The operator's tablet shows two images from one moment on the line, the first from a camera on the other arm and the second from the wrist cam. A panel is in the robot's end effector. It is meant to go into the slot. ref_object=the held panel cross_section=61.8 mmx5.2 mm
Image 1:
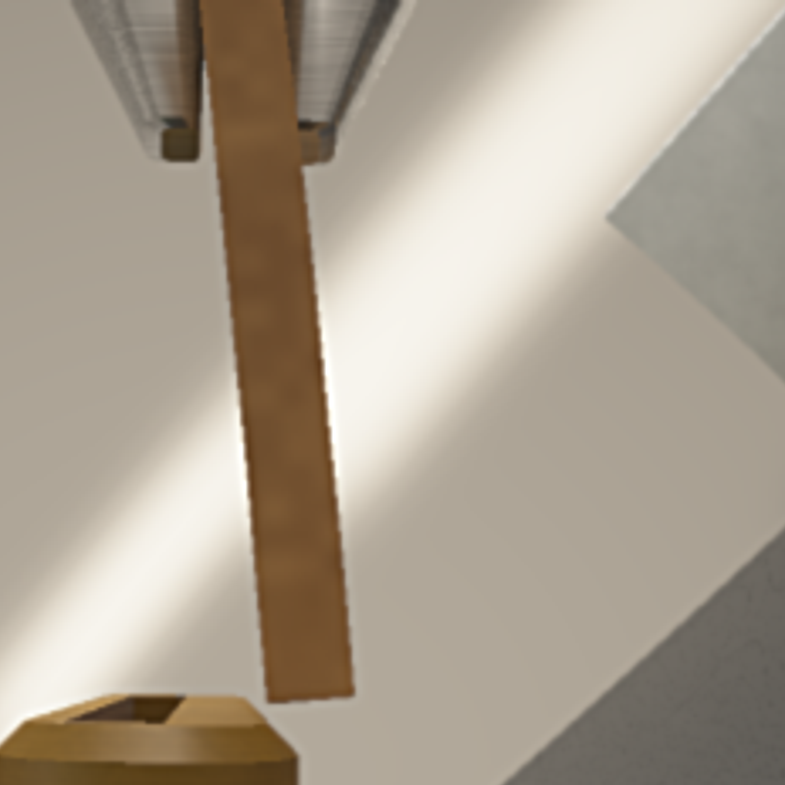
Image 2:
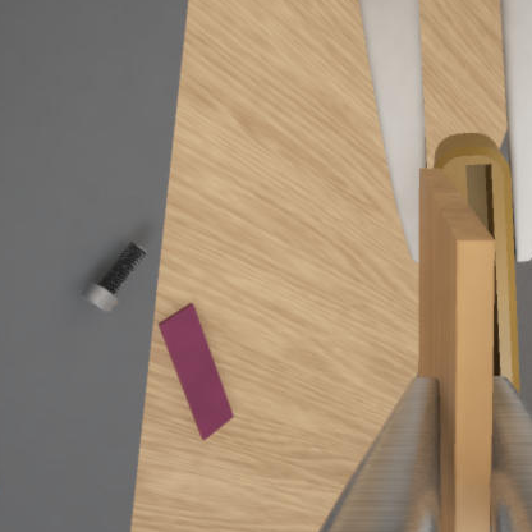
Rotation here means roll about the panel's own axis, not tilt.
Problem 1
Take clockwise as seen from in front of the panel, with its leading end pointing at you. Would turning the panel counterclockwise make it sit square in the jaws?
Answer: no
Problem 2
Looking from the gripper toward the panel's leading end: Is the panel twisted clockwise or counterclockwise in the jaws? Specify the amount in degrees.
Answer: 3° clockwise
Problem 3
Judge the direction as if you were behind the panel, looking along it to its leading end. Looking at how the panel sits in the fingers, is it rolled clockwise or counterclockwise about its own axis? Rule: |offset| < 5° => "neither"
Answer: neither
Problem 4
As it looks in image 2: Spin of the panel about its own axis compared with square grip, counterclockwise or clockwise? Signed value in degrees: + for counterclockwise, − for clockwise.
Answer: -3
